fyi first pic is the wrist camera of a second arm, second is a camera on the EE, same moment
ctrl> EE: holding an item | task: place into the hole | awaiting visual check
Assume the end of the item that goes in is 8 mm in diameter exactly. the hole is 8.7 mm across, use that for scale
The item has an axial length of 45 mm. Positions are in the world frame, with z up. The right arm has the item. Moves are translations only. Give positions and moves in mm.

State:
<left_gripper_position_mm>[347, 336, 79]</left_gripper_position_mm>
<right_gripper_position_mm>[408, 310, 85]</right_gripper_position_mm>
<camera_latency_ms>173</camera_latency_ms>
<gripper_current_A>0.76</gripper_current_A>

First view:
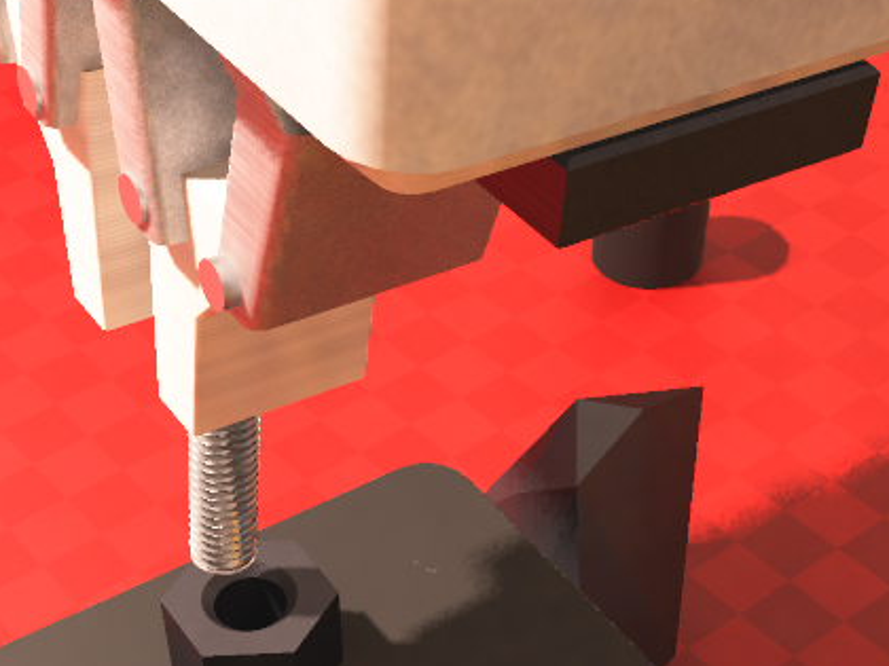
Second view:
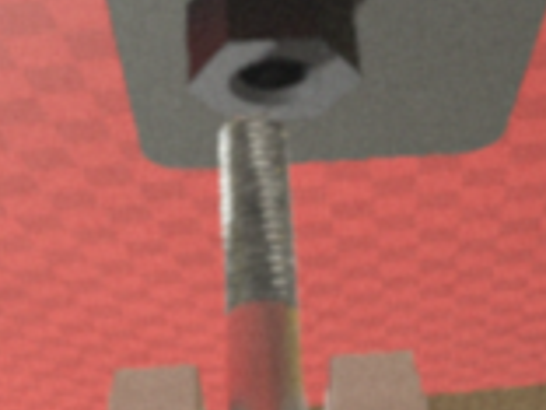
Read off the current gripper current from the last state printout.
0.76 A
